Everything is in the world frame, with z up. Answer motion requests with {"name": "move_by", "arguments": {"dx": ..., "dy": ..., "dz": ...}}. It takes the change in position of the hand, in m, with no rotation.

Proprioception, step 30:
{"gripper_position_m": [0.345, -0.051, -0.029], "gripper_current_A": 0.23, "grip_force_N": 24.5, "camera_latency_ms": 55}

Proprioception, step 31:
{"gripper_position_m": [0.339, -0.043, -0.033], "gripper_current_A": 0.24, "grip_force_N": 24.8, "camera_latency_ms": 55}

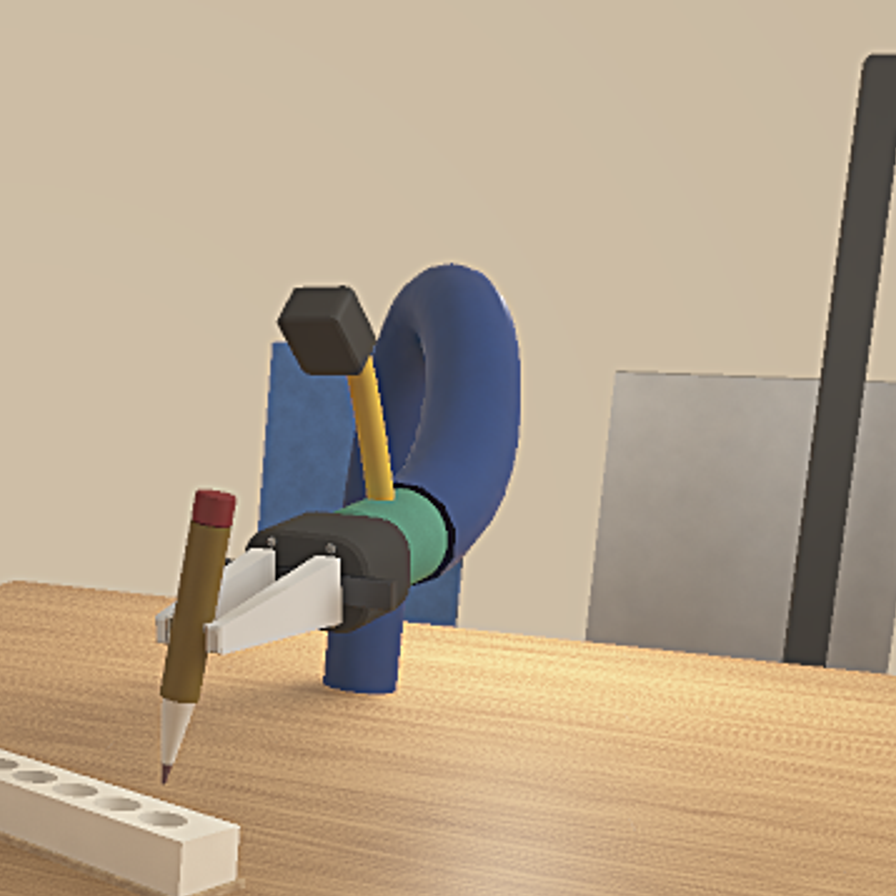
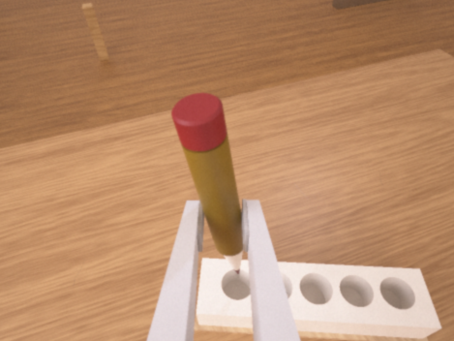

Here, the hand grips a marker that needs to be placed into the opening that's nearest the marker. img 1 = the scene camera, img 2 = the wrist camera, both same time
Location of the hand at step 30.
[0.345, -0.051, -0.029]

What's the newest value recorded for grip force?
24.8 N
